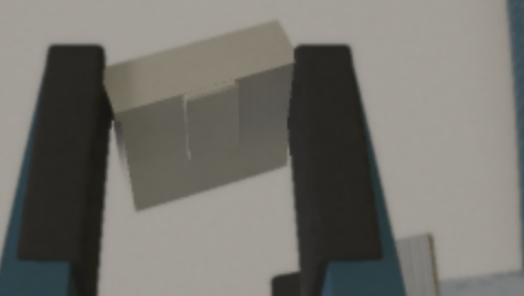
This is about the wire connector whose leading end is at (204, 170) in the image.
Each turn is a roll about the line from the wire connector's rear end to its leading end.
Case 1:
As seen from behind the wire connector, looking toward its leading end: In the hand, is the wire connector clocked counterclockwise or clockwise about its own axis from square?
Counterclockwise

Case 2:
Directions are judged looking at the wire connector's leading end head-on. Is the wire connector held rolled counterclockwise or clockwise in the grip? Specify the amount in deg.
19° clockwise

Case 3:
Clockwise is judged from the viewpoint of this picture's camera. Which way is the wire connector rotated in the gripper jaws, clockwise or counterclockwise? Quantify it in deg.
19° counterclockwise

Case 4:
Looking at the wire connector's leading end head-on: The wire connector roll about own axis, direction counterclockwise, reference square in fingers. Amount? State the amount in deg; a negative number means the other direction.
-19
